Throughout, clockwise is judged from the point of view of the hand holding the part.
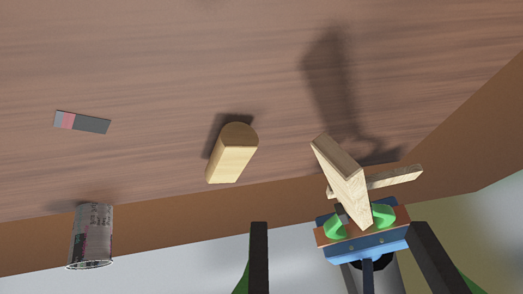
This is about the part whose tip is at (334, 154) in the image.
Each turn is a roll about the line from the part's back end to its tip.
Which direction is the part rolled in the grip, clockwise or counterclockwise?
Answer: clockwise
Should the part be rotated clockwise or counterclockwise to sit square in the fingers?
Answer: counterclockwise
